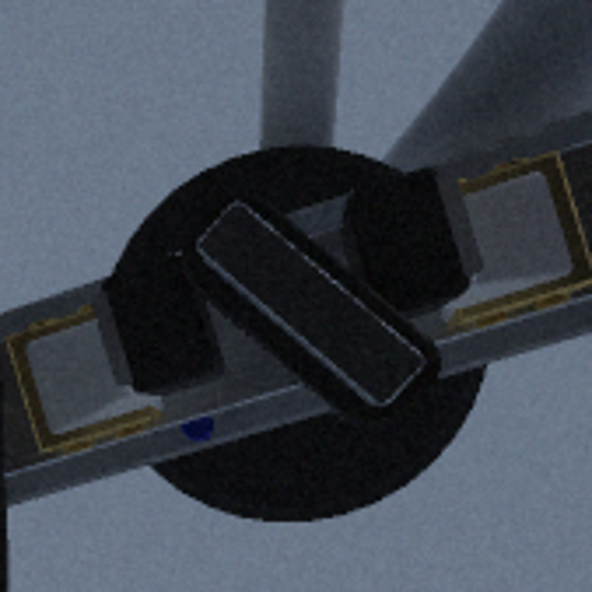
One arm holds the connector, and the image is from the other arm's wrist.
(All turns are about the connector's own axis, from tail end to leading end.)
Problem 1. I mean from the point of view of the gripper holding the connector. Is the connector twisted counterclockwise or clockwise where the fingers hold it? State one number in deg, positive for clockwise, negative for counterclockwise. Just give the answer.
31

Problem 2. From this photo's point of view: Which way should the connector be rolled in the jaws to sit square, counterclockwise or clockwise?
Clockwise

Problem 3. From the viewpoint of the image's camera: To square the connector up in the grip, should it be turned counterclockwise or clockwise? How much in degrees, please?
Clockwise, 31°
